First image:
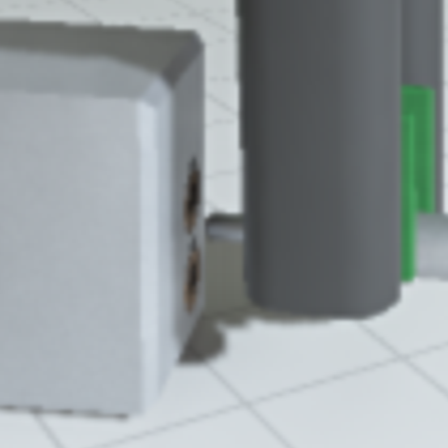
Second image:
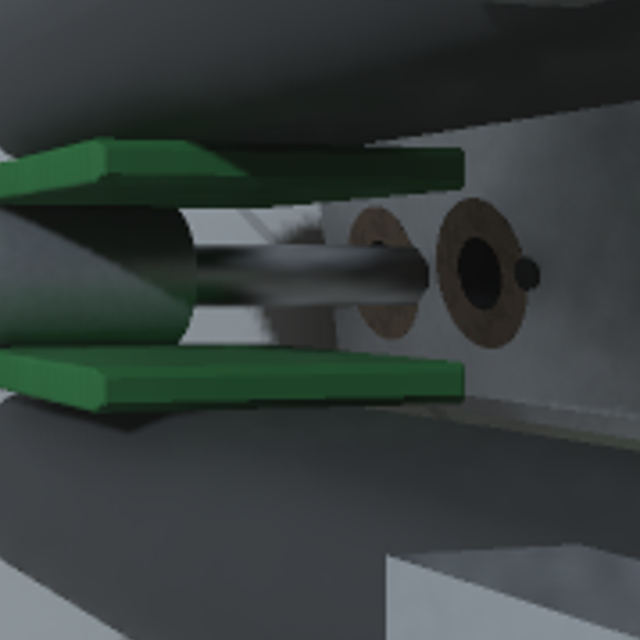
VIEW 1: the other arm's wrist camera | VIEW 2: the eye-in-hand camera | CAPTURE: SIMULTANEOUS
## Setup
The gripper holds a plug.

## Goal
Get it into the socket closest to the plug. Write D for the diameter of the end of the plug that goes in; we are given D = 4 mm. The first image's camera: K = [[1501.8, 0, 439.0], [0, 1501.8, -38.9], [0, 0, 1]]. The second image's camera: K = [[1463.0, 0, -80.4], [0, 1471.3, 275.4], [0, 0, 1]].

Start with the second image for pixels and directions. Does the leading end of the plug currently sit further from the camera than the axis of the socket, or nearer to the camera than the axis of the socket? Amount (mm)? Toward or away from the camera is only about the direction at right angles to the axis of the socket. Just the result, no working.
4 mm further
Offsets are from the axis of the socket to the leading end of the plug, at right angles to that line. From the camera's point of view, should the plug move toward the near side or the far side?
Toward the near side.
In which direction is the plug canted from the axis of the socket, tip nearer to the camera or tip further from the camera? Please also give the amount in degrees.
3° further
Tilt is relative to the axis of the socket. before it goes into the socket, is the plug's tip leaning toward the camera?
no
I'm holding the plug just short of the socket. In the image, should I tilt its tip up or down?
Up
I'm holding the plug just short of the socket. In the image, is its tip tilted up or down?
Down
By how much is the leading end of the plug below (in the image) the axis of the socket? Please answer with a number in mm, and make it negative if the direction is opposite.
0
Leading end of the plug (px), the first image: (207,225)
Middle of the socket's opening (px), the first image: (192,198)
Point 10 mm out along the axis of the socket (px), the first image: (263,203)
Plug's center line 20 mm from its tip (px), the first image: (345,238)
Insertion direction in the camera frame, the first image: [-1.00, -0.06, 0.06]
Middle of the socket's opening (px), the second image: (480,273)
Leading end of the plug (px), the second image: (417,275)
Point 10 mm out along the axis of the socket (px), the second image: (339,296)
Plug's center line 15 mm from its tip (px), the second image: (210,275)
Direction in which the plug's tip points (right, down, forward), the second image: [0.97, 0.00, 0.25]
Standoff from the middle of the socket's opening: 2 mm
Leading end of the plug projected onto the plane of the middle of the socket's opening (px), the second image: (447,271)
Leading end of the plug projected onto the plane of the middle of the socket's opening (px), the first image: (192,224)
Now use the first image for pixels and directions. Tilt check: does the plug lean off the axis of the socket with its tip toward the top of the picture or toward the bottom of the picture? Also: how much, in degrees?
1° up
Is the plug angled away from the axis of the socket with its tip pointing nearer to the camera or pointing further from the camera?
Further
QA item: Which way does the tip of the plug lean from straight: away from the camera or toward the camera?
The tip leans 8° away from the camera.
